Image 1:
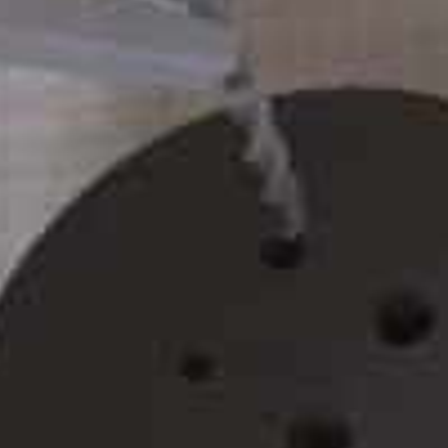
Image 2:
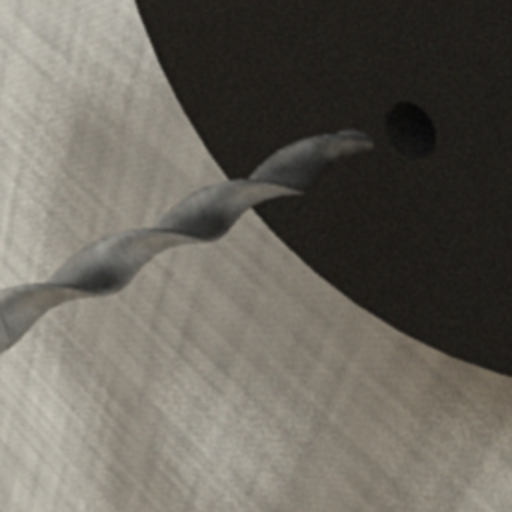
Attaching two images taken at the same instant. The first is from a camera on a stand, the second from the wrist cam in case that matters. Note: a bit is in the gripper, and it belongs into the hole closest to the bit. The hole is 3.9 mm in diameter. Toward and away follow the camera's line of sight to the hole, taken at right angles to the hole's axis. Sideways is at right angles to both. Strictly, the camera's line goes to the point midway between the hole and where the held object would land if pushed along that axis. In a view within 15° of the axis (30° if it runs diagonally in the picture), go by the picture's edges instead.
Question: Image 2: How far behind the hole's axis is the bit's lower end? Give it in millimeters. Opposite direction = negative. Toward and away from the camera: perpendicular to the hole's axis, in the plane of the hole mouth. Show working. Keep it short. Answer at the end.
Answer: Image 2: leading end at x=354, y=140, hole at x=410, y=131
Image 1: leading end at x=294, y=226, hole at x=282, y=250
Let g be the gap along the axis, d the offset away from image 2's camera, and s the offset downward in image 2
s ≈ -1.0 mm
In image 2 it looks 3.2 mm out along the axis: 0.7 g + 0.72 d + 0.01 s = 3.2
In image 1 it looks 1.6 mm across the axis (right is positive): 0.76 d - 0.65 s = 1.6
Solving: g = 3.3 mm, d = 1.2 mm
Final answer: 1.2
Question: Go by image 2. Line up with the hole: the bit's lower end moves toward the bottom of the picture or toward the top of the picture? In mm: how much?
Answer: Down, 1.0 mm
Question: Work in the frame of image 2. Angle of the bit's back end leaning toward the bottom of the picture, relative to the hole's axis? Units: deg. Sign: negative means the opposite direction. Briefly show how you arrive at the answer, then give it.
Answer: Leading end at x=354, y=140
20 mm back along its center line: x=109, y=264
If it were straight, that would be at x=109, y=264
The difference has a component of 0.0 px toward the bottom of the picture
At about 18.55 px/mm, that's 0.0 / 18.55 = 0.0 mm
Its back end leans asin(0.0 / 20) = 0° that way
Final answer: 0
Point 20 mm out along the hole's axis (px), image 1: x=241, y=147
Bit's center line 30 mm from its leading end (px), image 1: x=230, y=62
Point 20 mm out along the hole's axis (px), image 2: x=174, y=253
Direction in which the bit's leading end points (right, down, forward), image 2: [0.78, -0.36, 0.51]
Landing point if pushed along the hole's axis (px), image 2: x=389, y=123
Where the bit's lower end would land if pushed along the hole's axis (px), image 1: x=300, y=242
